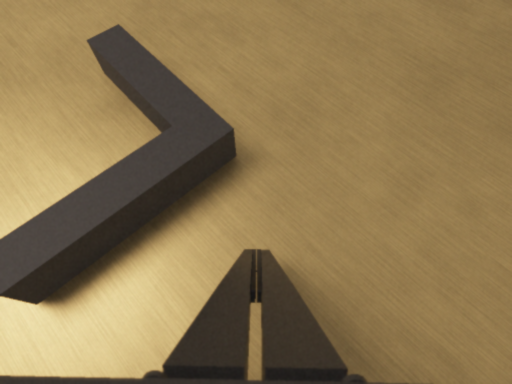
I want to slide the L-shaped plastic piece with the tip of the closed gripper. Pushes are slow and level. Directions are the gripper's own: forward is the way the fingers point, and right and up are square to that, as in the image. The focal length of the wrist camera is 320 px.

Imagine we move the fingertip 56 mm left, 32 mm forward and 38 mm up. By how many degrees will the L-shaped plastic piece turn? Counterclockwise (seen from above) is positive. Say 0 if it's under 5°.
0

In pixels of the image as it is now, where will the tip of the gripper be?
(151, 158)

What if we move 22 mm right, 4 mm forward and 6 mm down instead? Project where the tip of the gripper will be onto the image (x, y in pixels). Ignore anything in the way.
(304, 261)
